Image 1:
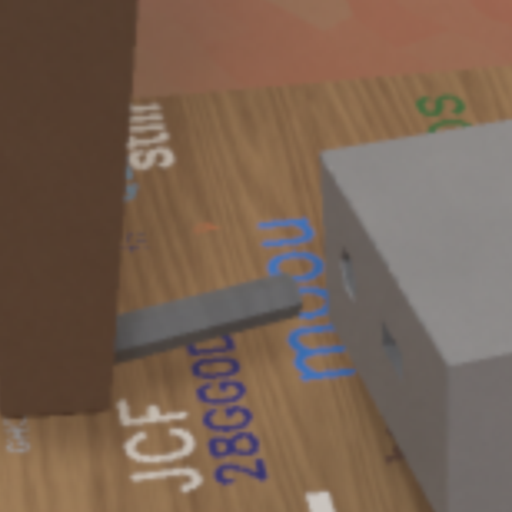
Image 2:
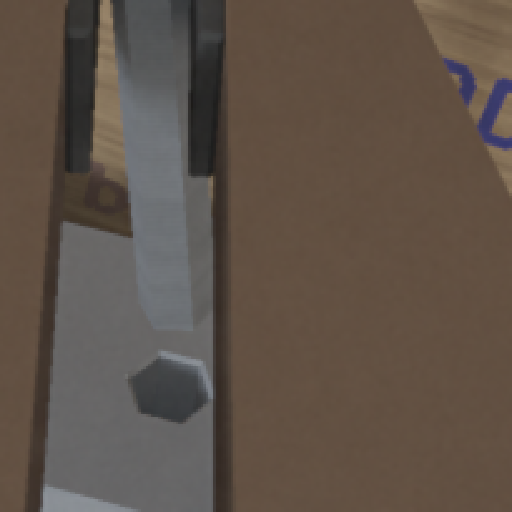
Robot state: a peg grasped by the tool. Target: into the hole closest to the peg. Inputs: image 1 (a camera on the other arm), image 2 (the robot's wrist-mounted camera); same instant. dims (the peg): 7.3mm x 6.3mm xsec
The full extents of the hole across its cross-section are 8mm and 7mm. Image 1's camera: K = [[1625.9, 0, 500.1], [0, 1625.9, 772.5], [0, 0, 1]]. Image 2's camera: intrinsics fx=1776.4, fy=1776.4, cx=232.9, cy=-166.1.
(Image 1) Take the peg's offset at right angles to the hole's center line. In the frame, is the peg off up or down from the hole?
down

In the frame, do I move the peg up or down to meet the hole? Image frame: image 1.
up

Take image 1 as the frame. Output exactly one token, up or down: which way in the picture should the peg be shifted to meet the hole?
up

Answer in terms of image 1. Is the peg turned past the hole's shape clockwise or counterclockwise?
counterclockwise

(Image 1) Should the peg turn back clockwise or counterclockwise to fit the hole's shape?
clockwise

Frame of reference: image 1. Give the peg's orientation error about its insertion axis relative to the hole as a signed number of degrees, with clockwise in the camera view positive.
-8°

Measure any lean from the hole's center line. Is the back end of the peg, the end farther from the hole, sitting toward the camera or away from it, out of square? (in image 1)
Toward the camera

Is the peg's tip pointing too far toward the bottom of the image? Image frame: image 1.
No
